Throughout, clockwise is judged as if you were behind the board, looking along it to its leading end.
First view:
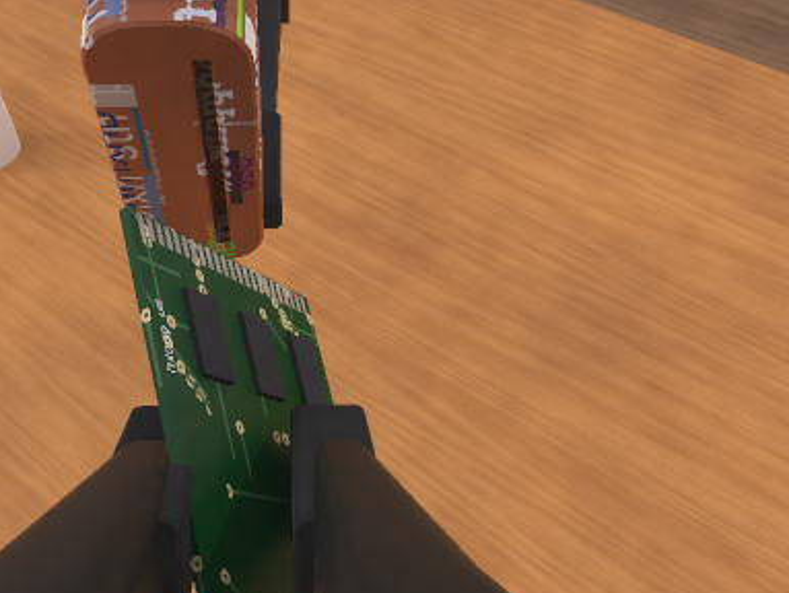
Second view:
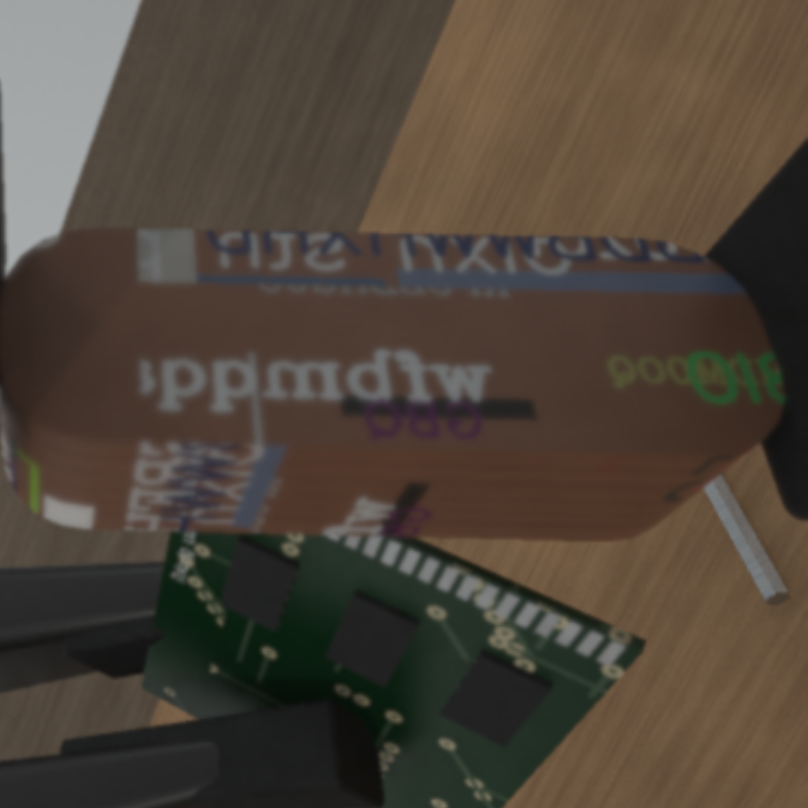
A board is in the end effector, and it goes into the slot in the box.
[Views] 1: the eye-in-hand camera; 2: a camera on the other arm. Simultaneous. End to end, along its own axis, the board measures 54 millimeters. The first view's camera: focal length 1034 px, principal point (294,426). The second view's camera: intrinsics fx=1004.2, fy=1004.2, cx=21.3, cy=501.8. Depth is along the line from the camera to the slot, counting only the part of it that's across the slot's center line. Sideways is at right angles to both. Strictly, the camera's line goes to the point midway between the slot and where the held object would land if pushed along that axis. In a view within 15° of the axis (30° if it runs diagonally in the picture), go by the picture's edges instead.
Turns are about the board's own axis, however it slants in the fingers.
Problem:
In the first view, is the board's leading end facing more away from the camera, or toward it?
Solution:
Away
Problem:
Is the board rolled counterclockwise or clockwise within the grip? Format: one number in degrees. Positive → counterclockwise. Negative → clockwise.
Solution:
+31
